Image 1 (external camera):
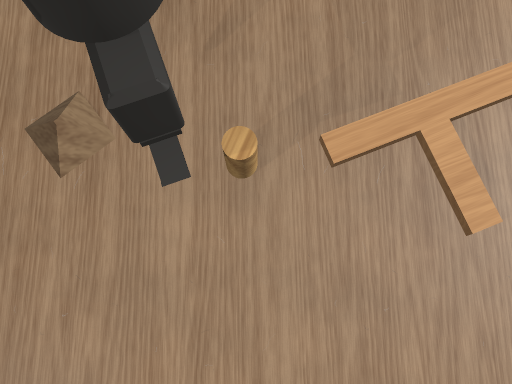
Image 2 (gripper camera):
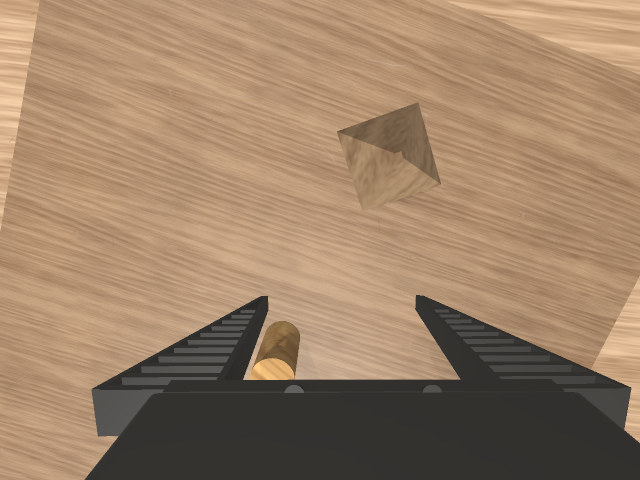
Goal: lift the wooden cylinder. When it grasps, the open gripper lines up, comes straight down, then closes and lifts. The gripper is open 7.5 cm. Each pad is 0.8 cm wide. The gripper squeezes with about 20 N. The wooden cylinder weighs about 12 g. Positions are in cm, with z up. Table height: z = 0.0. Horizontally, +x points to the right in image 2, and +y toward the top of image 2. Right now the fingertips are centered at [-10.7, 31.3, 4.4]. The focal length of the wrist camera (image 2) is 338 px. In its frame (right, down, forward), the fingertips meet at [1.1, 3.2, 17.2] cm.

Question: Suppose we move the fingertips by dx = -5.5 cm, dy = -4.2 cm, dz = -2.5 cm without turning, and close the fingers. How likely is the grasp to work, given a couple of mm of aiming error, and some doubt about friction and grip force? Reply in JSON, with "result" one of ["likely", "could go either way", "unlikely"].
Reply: {"result": "likely"}

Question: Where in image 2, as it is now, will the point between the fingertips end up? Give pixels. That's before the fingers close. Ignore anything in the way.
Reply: [247, 353]

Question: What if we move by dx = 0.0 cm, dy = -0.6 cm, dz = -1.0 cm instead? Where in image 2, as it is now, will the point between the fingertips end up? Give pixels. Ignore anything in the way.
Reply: [340, 307]

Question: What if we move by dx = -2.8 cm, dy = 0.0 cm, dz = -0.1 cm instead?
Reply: [286, 302]

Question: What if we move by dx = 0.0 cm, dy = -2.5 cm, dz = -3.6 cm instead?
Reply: [337, 319]
